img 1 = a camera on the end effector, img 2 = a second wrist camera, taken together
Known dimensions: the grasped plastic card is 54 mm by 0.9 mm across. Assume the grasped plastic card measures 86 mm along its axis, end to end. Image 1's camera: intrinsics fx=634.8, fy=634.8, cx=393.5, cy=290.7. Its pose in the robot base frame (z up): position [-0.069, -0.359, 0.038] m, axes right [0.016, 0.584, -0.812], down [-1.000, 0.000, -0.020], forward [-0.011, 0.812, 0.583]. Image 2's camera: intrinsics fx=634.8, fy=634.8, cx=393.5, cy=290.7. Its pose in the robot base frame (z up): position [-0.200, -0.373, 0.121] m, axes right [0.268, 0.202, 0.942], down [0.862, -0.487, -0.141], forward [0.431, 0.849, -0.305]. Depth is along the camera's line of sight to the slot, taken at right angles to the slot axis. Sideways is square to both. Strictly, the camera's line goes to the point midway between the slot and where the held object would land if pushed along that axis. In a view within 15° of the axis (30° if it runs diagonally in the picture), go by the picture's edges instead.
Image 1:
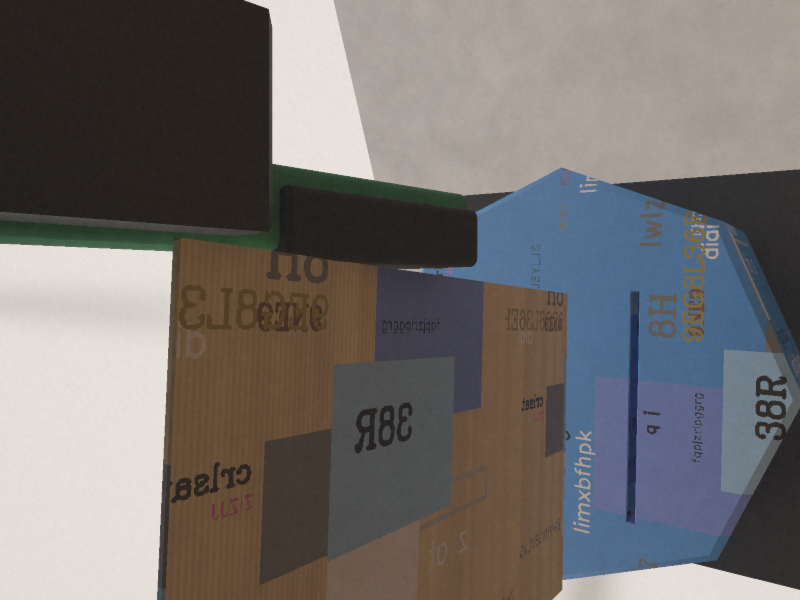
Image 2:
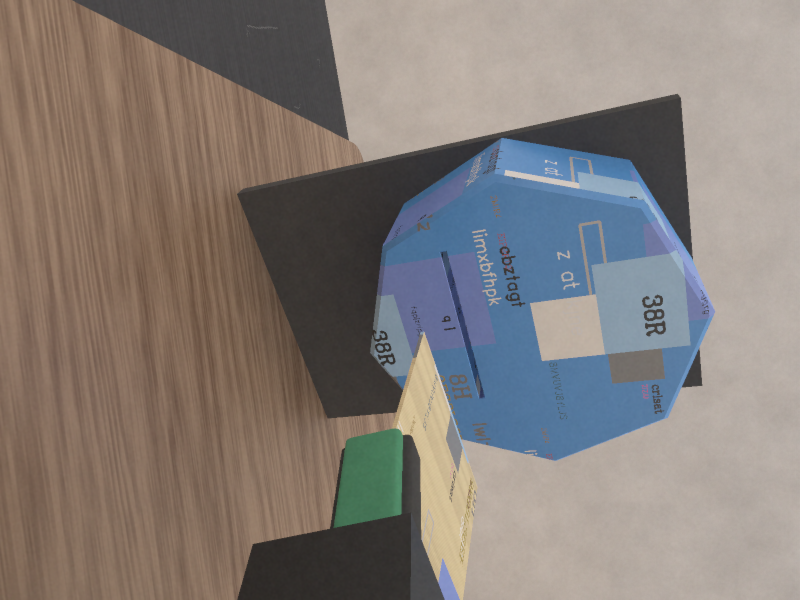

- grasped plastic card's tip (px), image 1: x=563, y=439
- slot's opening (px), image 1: x=632, y=407
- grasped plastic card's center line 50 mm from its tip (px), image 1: x=419, y=498
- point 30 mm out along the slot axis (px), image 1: x=590, y=429
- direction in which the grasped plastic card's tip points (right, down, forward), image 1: [0.56, 0.05, 0.82]
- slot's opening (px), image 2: x=463, y=329
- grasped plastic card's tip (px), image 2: x=451, y=414
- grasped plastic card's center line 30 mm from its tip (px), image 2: x=432, y=509
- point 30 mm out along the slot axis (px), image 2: x=451, y=388
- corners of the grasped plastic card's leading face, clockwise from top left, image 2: x=422, y=336, x=425, y=335, x=476, y=483, x=473, y=483
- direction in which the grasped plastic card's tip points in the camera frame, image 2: [0.21, -0.54, 0.82]
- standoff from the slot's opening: 41 mm
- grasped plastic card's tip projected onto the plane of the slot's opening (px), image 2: x=467, y=328
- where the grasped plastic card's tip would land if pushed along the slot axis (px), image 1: x=627, y=406
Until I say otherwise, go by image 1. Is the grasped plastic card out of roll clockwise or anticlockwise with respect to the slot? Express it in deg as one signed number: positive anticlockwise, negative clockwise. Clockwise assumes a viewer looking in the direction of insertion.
1
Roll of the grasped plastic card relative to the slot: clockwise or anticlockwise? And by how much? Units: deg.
anticlockwise, 1°
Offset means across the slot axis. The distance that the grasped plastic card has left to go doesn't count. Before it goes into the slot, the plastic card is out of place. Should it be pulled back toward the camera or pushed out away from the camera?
Pulled back
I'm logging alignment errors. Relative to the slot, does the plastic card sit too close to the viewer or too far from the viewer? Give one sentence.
It sits too far from the viewer.
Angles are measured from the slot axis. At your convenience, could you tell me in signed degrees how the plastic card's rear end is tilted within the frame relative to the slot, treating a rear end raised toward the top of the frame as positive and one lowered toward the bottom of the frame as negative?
+2°
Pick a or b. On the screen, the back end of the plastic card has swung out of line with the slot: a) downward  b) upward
b
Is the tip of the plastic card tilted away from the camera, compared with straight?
Yes
